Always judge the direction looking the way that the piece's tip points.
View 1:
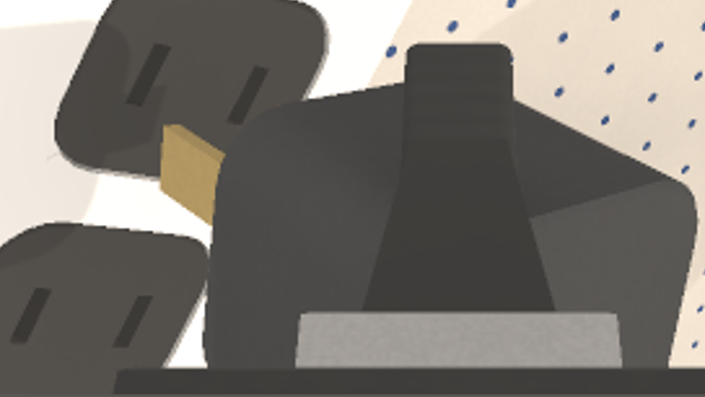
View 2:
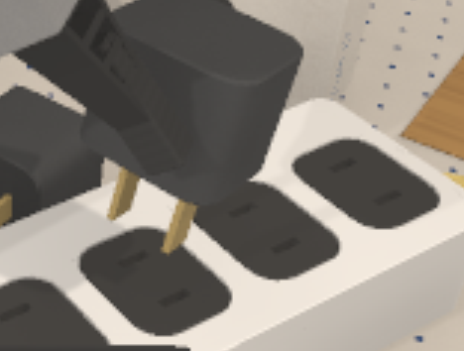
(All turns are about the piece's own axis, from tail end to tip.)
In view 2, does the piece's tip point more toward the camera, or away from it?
away

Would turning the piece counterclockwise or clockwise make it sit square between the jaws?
counterclockwise

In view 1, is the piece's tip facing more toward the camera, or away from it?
away
